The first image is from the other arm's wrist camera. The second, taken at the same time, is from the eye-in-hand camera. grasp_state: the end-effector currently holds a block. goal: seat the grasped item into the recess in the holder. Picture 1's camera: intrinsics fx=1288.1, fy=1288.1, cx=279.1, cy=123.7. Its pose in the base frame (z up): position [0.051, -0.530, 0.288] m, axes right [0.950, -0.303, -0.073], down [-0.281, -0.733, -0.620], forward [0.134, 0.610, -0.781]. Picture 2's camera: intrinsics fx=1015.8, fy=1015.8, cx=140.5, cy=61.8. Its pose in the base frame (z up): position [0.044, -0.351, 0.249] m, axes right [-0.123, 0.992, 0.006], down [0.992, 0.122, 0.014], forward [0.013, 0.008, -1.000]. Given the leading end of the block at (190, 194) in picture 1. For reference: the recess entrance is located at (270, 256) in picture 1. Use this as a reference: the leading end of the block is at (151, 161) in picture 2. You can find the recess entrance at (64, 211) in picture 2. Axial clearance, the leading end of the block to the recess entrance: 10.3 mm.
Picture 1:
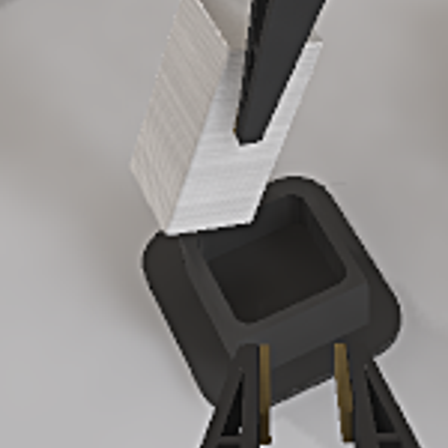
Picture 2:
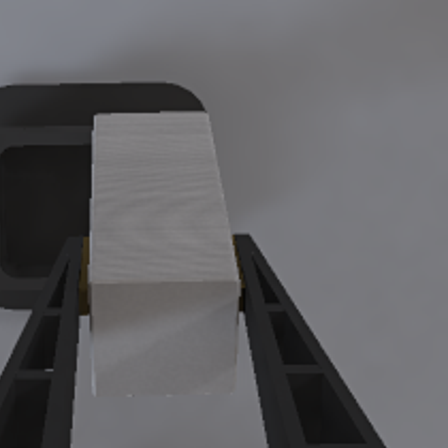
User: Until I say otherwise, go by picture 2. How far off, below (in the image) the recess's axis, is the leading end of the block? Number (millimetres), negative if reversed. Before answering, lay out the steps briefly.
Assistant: Tip at (151, 161), recess at (64, 211)
Gap along the axis ≈ 10.3 mm
Pushed straight in, it lands at (150, 156)
Its miss has a component of 54.6 px toward the top of the picture
Scale that way ≈ 4.49 px/mm
Offset = 54.6 / 4.49 = 12.2 mm
Answer: -12.2
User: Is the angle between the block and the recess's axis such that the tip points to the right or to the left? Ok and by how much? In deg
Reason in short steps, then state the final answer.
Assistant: Tip at (151, 161)
50 mm back along its center line: (162, 312)
If it were straight, that would be at (156, 195)
The difference has a component of 6.5 px to the right
At about 6.04 px/mm, that's 6.5 / 6.04 = 1.1 mm
Its rear end leans asin(1.1 / 50) = 1° that way, so its tip points to the left
Answer: left, 1 deg
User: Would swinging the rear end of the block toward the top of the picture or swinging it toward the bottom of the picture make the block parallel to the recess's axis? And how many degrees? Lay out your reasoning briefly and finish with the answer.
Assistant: Tip at (151, 161)
50 mm back along its center line: (162, 312)
If it were straight, that would be at (156, 195)
The difference has a component of 121.8 px toward the bottom of the picture
At about 6.03 px/mm, that's 121.8 / 6.03 = 20.2 mm
Its rear end leans asin(20.2 / 50) = 24° that way, so its tip points toward the top of the picture
Answer: up, 24 deg
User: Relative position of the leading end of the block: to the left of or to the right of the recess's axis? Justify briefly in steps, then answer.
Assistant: Tip at (151, 161), recess at (64, 211)
Gap along the axis ≈ 10.3 mm
Pushed straight in, it lands at (150, 156)
Its miss has a component of 86.1 px to the right
Scale that way ≈ 4.49 px/mm
Offset = 86.1 / 4.49 = 19.2 mm
Answer: right
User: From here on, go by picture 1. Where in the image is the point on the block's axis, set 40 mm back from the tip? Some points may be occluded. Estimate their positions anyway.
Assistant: (233, 70)
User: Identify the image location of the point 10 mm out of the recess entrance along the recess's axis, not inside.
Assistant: (267, 234)
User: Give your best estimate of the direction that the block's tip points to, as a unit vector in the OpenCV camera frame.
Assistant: [-0.29, 0.73, 0.62]
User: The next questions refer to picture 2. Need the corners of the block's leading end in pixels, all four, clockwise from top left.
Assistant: (95, 114), (206, 112), (204, 206), (98, 208)
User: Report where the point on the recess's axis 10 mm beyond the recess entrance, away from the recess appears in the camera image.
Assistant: (61, 218)
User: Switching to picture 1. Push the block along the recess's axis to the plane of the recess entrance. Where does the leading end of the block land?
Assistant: (195, 218)
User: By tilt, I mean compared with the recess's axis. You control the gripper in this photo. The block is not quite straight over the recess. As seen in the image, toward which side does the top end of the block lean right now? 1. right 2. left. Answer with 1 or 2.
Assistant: 1
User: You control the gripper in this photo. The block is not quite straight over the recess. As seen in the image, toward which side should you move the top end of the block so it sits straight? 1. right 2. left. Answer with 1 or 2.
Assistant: 2
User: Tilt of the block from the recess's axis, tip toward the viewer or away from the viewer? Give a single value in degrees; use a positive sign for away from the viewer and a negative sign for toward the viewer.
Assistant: -8
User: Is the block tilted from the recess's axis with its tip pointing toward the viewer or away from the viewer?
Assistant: toward
